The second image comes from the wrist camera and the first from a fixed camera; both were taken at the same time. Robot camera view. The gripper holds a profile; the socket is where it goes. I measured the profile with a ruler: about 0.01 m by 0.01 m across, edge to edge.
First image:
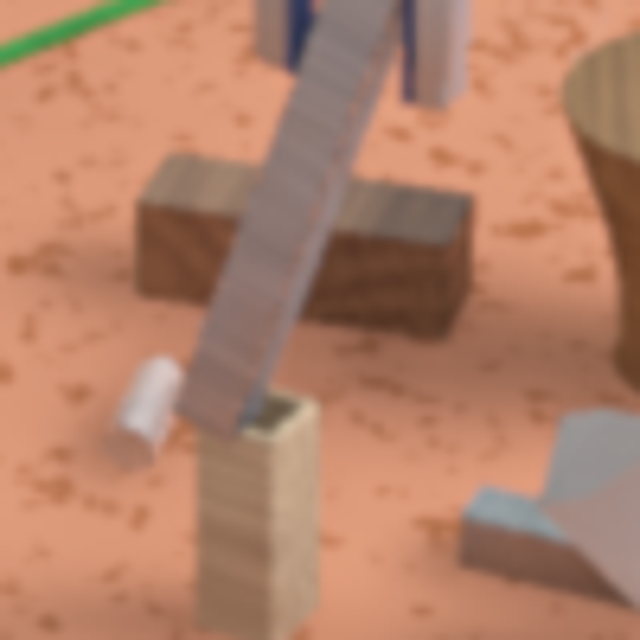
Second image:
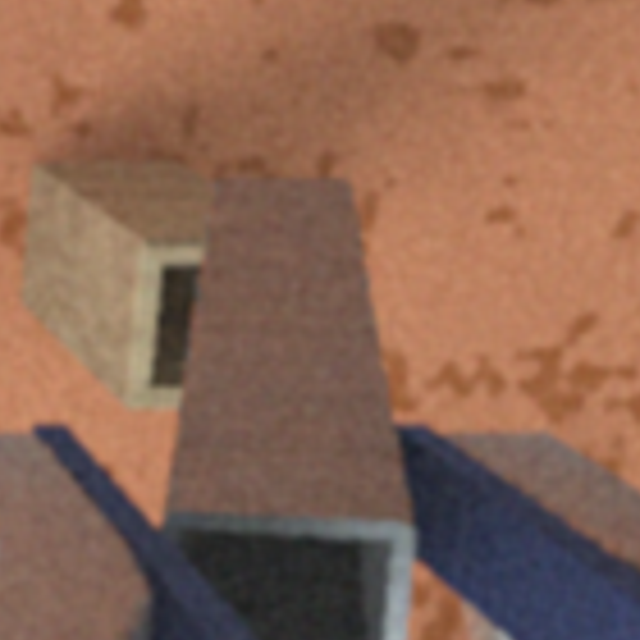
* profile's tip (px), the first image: (215, 411)
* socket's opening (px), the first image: (257, 409)
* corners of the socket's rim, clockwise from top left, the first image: (209, 415), (245, 385), (305, 403), (269, 434)
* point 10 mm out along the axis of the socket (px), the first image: (257, 351)
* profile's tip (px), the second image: (278, 243)
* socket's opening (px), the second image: (220, 326)
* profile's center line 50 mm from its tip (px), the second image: (278, 417)
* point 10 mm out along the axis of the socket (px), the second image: (262, 358)
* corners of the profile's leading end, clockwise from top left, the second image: (213, 177), (353, 178), (343, 309), (206, 305)
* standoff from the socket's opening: 2.5 mm
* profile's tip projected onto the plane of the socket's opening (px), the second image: (268, 236)
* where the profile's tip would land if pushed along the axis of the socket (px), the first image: (215, 425)

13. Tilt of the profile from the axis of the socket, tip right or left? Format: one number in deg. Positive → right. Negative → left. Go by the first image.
-16.1

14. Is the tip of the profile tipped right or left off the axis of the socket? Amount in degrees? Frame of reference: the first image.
left, 16.1 degrees

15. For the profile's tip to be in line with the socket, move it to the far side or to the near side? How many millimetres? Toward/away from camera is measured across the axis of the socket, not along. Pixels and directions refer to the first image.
far side, 4.6 mm

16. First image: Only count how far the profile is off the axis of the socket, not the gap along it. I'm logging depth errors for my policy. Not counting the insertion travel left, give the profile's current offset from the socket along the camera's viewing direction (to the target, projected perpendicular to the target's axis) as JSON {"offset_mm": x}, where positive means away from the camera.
{"offset_mm": -4.6}

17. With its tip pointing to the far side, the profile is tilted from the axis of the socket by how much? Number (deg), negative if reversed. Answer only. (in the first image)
+9.9

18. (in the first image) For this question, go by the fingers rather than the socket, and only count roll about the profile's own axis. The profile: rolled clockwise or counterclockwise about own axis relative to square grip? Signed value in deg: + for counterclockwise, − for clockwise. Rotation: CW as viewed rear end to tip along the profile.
+2.9

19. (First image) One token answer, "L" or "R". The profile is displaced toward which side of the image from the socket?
L

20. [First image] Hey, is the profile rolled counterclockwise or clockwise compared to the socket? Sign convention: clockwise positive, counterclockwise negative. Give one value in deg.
-2.8

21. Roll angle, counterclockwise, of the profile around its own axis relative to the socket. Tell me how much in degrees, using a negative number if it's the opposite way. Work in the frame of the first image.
+2.8

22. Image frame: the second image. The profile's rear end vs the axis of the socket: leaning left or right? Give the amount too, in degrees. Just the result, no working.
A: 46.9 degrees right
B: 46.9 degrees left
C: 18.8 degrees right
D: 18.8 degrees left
D

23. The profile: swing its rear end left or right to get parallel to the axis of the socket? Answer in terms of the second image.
right
